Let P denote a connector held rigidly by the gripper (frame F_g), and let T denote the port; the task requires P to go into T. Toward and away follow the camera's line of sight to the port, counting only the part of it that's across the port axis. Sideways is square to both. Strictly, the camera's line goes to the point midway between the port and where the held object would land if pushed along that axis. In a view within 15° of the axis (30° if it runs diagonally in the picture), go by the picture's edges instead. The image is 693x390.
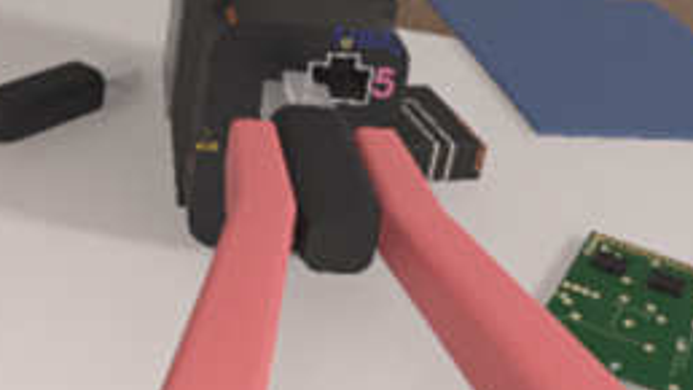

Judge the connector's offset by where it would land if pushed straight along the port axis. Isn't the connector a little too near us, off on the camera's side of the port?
Yes

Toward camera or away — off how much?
5.1 mm toward the camera.

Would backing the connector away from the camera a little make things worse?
No

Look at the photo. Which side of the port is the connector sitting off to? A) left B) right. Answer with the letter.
A
